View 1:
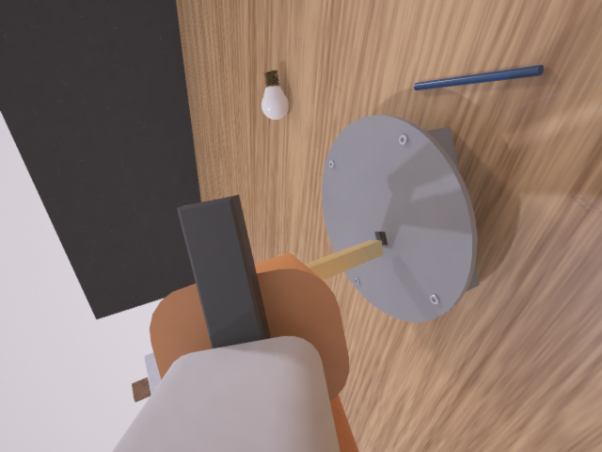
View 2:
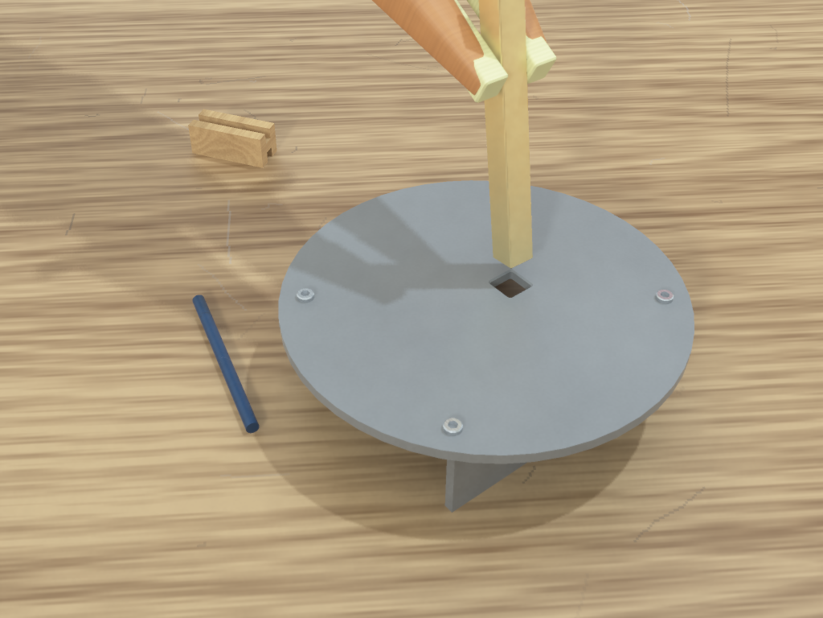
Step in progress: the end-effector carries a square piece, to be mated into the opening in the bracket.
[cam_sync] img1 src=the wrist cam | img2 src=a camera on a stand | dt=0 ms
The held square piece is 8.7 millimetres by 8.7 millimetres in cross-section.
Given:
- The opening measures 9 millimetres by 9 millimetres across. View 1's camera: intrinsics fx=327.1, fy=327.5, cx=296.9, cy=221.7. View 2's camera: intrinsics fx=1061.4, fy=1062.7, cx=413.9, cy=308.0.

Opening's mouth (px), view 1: (380, 239)
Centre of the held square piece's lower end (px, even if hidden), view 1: (377, 247)
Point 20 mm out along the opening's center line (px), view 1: (353, 248)
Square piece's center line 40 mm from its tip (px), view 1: (324, 268)
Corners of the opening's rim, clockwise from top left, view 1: (374, 231), (384, 231), (387, 246), (377, 246)
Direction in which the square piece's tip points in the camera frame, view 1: [0.80, -0.22, 0.55]
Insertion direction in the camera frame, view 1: [0.87, -0.24, 0.43]
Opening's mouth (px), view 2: (510, 283)
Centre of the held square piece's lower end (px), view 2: (512, 258)
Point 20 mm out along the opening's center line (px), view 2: (515, 229)
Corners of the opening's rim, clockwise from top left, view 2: (489, 281), (511, 269), (532, 284), (509, 297)
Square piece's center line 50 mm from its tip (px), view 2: (506, 101)
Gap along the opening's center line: 6.2 mm
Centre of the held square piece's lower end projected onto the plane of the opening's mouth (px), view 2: (511, 274)
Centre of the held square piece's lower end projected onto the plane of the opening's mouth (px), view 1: (385, 244)
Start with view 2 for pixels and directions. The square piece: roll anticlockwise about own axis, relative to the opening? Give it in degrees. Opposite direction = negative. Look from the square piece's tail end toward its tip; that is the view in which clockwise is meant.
-3
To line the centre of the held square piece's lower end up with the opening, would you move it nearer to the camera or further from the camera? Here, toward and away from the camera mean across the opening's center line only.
Nearer
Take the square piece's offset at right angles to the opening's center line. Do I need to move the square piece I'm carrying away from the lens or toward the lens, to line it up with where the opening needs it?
I need to move it toward the lens.
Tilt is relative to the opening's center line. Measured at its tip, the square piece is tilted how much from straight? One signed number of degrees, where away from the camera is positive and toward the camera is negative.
-5°
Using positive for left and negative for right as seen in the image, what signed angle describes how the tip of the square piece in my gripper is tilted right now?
-6°
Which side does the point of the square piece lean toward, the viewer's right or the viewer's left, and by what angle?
The viewer's right, 6°
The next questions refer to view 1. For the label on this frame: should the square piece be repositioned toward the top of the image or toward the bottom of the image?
Top
